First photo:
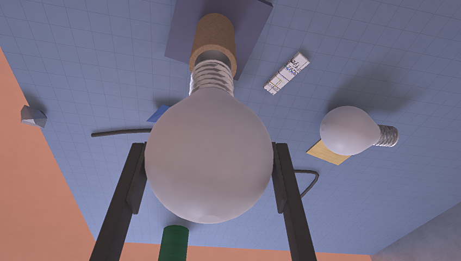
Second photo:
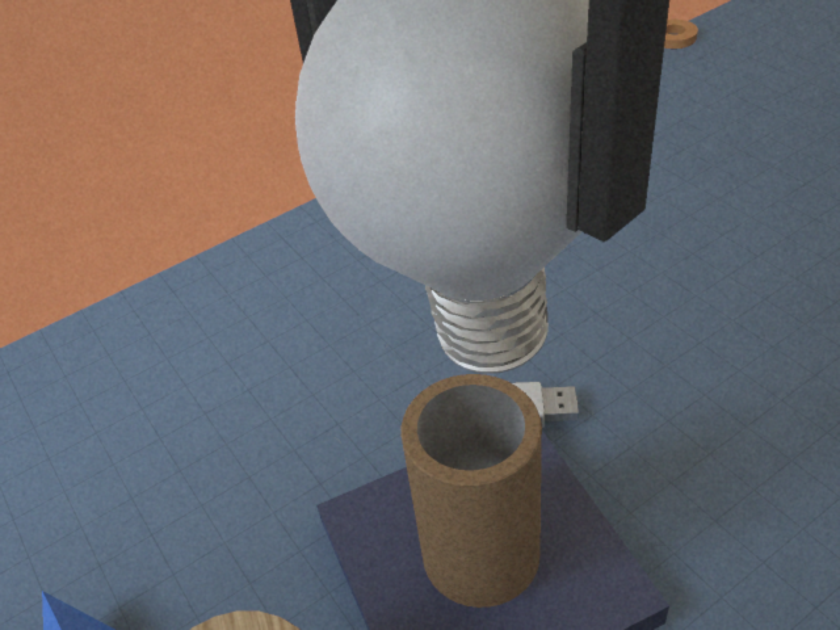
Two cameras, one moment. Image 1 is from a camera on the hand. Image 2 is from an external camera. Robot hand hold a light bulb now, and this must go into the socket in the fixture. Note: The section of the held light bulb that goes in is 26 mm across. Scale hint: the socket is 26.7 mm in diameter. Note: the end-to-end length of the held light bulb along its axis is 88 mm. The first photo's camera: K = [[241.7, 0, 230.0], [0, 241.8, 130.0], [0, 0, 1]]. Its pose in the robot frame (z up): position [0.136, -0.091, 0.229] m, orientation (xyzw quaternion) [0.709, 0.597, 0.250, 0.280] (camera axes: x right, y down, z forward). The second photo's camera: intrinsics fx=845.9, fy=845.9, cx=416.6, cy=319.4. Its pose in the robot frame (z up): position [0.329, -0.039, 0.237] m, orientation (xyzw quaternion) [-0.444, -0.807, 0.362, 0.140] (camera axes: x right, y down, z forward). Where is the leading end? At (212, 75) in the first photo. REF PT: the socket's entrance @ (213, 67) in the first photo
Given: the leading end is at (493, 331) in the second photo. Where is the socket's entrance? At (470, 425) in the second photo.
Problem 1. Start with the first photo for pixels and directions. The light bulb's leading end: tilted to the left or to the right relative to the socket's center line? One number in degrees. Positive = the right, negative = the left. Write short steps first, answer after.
Leading end at (212, 75)
50 mm back along its center line: (210, 140)
If it were straight, that would be at (208, 132)
The difference has a component of 2.9 px to the right
At about 2.08 px/mm, that's 2.9 / 2.08 = 1.4 mm
Its back end leans asin(1.4 / 50) = 2° that way, so its leading end points to the left
So: -2
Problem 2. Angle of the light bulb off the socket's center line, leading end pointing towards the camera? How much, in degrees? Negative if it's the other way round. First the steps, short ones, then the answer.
If it were straight, the light bulb would be seen about 32° from end-on
It's seen about 38° from end-on
Its back end leans 38 - 32 = 6° further from the camera, so its leading end points nearer to the camera
So: 6
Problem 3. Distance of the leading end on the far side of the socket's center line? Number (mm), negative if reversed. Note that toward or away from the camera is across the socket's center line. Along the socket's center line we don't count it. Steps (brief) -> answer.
The first photo: leading end at (212, 75), socket at (213, 67)
The second photo: leading end at (493, 331), socket at (470, 425)
Let g be the gap along the axis, d the offset away from the first photo's camera, and s the offset to the right in the first photo
s ≈ -0.2 mm
In the first photo it looks 5.2 mm out along the axis: 0.49 g + 0.87 d = 5.2
In the second photo it looks 21.1 mm out along the axis: 0.62 g - 0.49 d - 0.61 s = 21.1
Solving: g = 26.7 mm, d = -9.1 mm
So: -9.1
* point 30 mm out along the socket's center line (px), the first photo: (211, 91)
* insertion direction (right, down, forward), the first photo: [-0.02, -0.70, 0.72]
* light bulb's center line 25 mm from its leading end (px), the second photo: (481, 256)
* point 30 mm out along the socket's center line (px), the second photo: (463, 341)
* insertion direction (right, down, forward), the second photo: [0.09, 0.71, 0.70]
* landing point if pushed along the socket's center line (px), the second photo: (496, 405)
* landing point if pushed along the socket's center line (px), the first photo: (213, 55)
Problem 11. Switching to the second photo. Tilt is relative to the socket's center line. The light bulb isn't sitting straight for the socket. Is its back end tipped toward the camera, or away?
Toward
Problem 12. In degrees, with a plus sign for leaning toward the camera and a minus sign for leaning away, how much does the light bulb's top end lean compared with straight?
+6°
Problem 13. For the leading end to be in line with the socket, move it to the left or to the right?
left
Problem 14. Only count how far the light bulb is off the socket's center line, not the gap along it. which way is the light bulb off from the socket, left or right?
right
